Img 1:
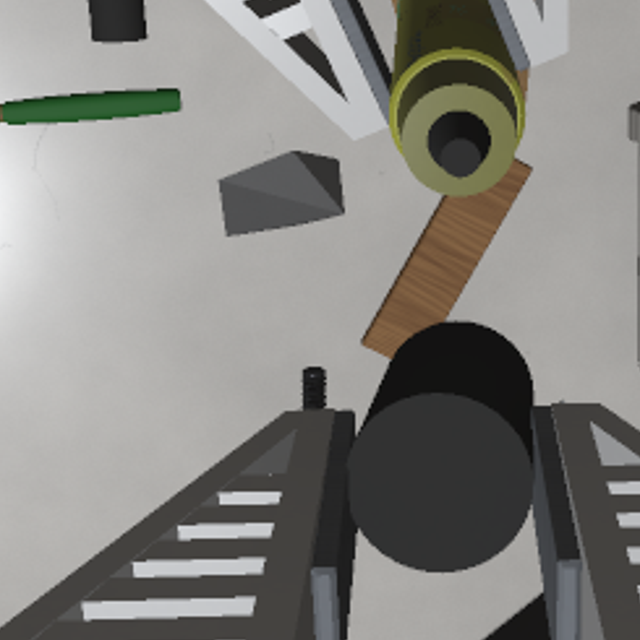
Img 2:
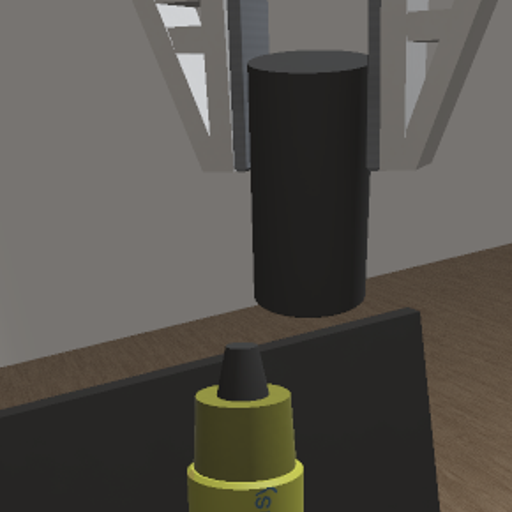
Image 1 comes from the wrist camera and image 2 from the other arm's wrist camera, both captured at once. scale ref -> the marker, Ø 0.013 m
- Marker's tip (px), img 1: [460, 158]
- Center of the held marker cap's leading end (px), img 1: [458, 393]
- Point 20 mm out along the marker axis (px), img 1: [465, 225]
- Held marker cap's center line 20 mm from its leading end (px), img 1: [446, 448]
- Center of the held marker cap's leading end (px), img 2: [309, 296]
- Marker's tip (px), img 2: [241, 345]
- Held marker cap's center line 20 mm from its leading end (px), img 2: [310, 148]
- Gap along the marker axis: 1.7 mm
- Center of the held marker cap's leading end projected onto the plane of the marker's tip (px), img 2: [309, 309]
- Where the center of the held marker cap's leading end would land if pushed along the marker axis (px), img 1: [457, 386]
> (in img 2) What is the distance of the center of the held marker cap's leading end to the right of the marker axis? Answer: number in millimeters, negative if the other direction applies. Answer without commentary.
8.9
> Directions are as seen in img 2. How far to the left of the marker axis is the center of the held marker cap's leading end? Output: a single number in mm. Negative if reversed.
-8.9
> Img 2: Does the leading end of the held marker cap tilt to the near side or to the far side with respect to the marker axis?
Far side
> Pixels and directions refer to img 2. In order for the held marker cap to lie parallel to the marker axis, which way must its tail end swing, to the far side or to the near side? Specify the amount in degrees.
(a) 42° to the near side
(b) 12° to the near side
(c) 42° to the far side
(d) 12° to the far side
d
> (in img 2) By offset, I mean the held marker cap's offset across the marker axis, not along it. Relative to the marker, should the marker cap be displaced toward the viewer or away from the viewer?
Toward the viewer
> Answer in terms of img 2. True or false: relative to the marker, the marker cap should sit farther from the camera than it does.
False
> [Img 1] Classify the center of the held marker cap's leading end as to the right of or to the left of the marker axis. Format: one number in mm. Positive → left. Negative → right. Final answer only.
1.6
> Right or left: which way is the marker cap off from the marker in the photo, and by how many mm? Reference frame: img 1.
Left, 1.6 mm
